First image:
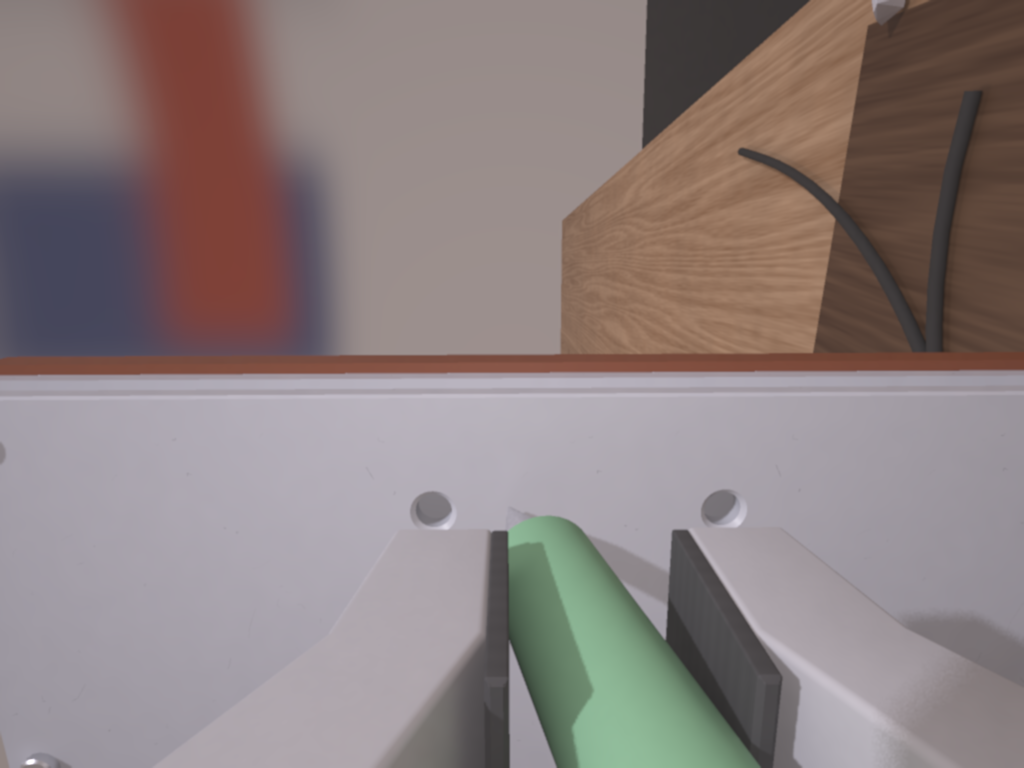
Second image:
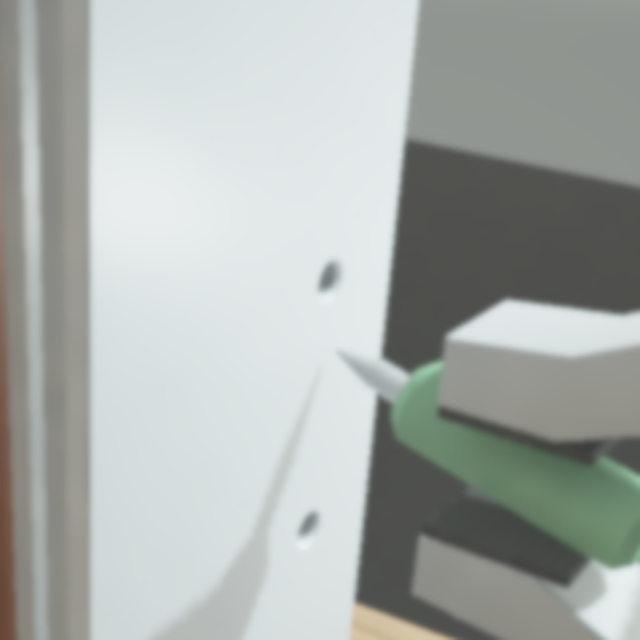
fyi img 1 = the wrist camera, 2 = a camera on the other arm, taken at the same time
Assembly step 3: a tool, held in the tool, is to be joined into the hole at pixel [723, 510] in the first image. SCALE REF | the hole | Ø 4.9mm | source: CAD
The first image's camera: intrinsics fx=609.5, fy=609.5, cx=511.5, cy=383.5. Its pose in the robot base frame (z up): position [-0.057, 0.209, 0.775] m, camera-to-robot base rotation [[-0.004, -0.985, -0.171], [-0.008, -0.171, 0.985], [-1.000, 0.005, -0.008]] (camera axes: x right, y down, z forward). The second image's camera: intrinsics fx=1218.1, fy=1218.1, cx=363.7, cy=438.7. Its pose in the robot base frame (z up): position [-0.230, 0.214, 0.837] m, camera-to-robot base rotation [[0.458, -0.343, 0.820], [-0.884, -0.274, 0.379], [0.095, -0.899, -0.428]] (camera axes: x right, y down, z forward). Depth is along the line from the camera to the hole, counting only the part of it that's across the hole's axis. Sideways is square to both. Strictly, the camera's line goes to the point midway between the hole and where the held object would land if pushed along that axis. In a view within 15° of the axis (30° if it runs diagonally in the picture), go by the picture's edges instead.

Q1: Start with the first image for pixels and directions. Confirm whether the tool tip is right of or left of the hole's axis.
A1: left
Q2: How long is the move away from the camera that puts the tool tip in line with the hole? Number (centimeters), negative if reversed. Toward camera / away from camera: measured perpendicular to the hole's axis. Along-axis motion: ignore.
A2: 1.19
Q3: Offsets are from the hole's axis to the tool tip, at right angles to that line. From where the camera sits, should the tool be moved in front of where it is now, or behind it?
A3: behind
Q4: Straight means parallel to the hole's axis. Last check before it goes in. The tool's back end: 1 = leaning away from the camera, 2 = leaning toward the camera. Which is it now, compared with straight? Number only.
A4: 1
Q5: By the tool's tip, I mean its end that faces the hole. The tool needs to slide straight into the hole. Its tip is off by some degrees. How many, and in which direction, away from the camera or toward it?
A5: 5 degrees, toward the camera.
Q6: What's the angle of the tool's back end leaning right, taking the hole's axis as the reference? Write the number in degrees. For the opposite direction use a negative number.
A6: 12
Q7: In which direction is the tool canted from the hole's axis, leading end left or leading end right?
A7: left
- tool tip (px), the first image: (509, 508)
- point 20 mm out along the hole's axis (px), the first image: (790, 597)
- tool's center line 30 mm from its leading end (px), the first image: (592, 659)
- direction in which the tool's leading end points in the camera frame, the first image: [-0.24, -0.24, 0.94]
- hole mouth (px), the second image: (308, 529)
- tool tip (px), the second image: (336, 350)
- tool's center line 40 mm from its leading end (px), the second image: (580, 497)
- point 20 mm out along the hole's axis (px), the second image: (424, 576)
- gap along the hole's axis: 0.13 cm
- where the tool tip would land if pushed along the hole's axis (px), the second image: (328, 348)
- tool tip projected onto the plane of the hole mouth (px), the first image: (509, 504)
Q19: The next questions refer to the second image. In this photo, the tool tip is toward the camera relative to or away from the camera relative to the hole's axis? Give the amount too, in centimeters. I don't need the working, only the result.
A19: toward, 1.33 cm
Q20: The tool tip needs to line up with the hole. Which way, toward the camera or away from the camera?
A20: away
